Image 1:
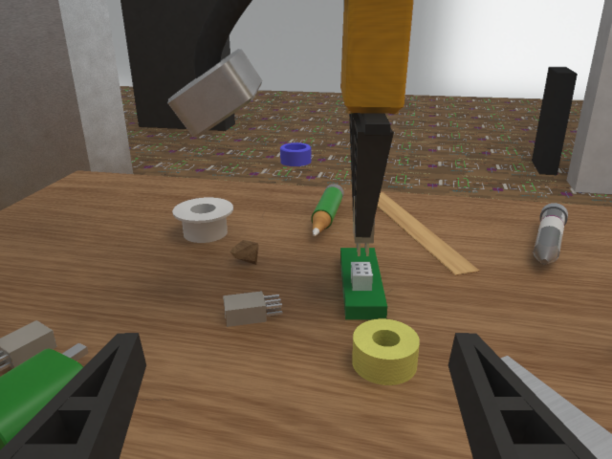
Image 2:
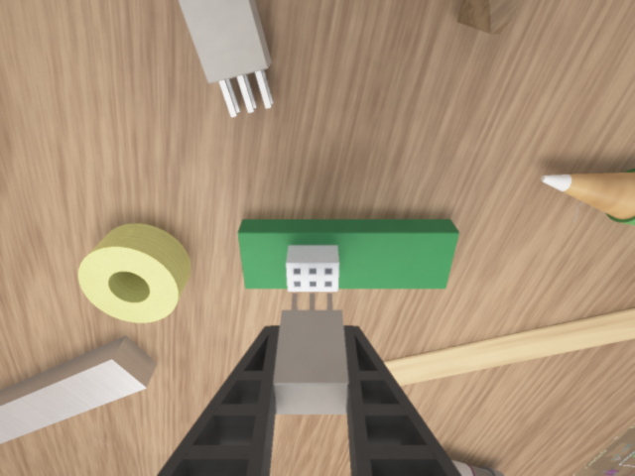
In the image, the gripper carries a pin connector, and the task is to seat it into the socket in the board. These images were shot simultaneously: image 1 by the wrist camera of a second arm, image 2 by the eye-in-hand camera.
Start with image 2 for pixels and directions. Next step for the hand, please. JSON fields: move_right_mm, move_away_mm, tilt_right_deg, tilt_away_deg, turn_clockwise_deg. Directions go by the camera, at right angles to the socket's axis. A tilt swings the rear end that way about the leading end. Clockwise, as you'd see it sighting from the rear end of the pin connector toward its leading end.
{"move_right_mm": 0.0, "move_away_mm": 0.0, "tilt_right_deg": 0, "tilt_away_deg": 0, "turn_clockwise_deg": 0}
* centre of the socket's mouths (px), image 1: [361, 268]
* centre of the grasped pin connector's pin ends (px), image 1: [362, 251]
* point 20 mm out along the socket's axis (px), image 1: [362, 239]
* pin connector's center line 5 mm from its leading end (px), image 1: [362, 244]
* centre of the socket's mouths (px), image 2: [312, 278]
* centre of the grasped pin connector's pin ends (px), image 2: [312, 301]
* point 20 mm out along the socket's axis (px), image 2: [312, 321]
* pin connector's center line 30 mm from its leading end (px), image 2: [311, 387]
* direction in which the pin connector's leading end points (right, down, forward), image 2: [0.00, -0.54, 0.84]
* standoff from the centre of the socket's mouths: 12 mm
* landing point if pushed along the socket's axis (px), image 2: [312, 278]
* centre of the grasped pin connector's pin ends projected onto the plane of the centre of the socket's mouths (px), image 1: [361, 268]

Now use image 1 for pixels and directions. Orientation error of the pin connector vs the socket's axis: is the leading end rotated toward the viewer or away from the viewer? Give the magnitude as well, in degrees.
0 degrees
